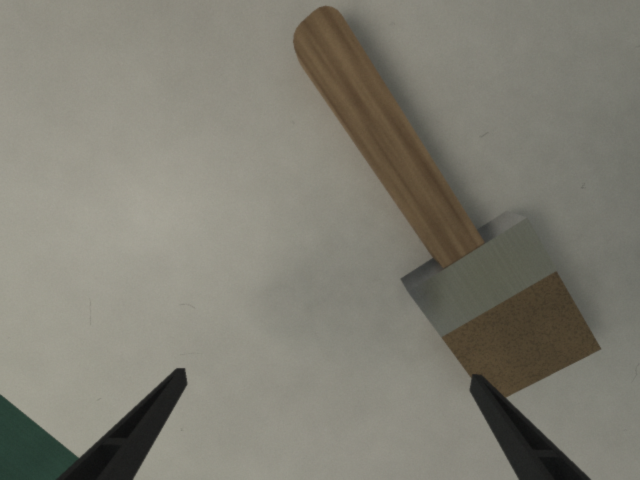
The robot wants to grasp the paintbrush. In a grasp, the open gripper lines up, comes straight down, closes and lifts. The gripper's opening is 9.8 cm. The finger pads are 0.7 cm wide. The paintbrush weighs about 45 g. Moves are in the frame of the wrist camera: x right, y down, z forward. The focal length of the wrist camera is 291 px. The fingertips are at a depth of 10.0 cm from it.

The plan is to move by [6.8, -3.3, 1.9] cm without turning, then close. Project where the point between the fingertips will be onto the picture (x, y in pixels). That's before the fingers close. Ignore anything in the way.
[491, 277]

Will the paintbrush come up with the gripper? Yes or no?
Yes

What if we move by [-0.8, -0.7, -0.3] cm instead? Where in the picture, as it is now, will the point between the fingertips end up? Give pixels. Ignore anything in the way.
[301, 361]

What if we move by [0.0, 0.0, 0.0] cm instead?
[326, 378]
